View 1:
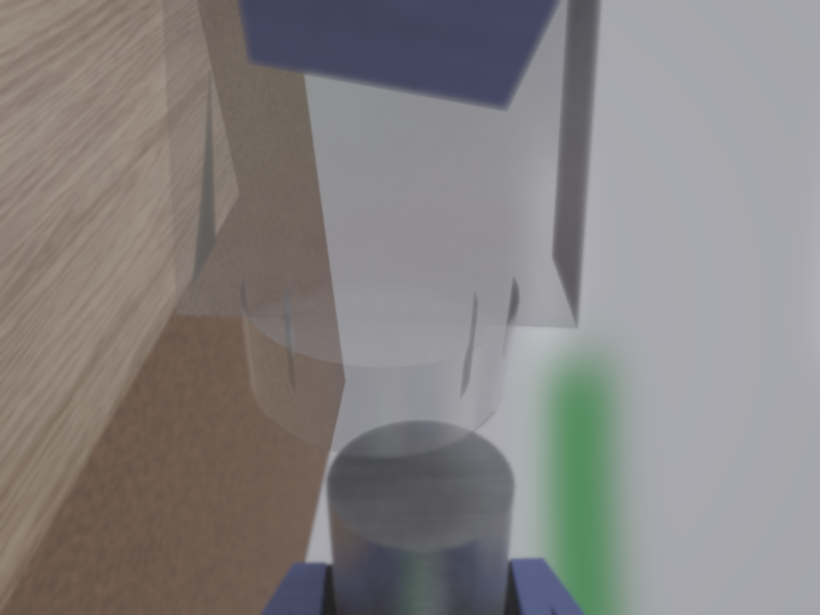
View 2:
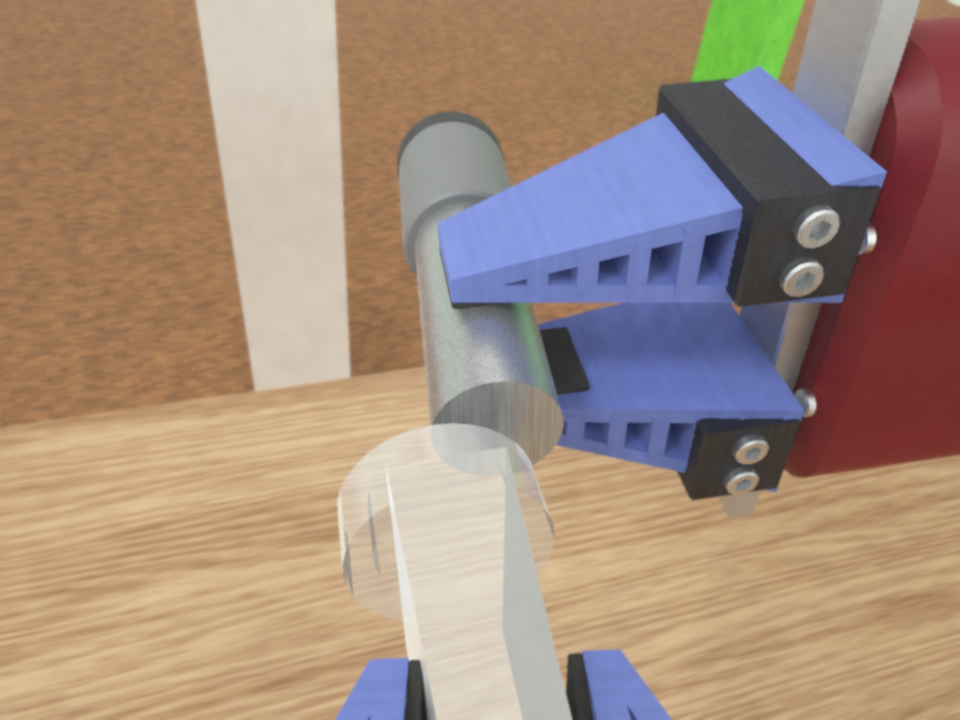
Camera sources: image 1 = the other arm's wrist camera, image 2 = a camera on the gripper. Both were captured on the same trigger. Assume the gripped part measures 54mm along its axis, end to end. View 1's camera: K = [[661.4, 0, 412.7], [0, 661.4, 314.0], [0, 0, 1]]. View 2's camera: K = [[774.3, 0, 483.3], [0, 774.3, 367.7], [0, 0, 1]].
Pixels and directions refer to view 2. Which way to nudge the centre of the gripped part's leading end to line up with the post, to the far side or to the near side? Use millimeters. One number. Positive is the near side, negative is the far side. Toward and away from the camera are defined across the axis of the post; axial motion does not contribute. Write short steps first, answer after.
View 2: leading end at [437, 496], post at [497, 431]
View 1: leading end at [380, 367], post at [420, 477]
Let g be the gap along the axis, d the offset away from view 2's camera, and s the offset to the right in view 2
s ≈ -9.5 mm
In view 2 it looks 7.4 mm out along the axis: 0.72 g + 0.69 d + 0.04 s = 7.4
In view 1 it looks -4.4 mm across the axis (right is positive): -1.0 d + 0.09 s = -4.4
Solving: g = 7.4 mm, d = 3.5 mm
Answer: +3.5

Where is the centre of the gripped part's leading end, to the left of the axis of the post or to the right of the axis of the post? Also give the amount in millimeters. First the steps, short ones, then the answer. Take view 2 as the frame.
Leading end at [437, 496], post at [497, 431]
Gap along the axis ≈ 7.4 mm
Pushed straight on, it lands at [434, 457]
Its miss has a component of 65.8 px left
Scale that way ≈ 6.95 px/mm
Offset = 65.8 / 6.95 = 9.5 mm
Answer: Left, 9.5 mm

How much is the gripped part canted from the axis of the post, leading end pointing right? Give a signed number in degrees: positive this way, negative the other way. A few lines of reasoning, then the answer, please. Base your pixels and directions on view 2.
Leading end at [437, 496]
30 mm back along its center line: [482, 699]
If it were straight, that would be at [456, 709]
The difference has a component of 26.6 px right
At about 9.21 px/mm, that's 26.6 / 9.21 = 2.9 mm
Its rear end leans asin(2.9 / 30) = 6° that way, so its leading end points left
Answer: -6

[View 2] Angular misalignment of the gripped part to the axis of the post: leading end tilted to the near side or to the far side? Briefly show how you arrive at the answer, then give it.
If it were straight, the gripped part would be seen about 50° from end-on
It's seen about 48° from end-on
Its rear end leans 50 - 48 = 2° to the near side, so its leading end points to the far side
Answer: Far side
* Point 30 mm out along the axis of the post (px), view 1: [421, 189]
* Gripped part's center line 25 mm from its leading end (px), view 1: [383, 141]
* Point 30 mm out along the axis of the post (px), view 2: [530, 619]
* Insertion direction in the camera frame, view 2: [-0.11, -0.65, 0.75]
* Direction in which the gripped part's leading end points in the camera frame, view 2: [-0.20, -0.61, 0.77]
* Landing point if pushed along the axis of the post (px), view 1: [382, 422]

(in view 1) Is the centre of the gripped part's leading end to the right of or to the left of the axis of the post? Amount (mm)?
Left, 4.0 mm
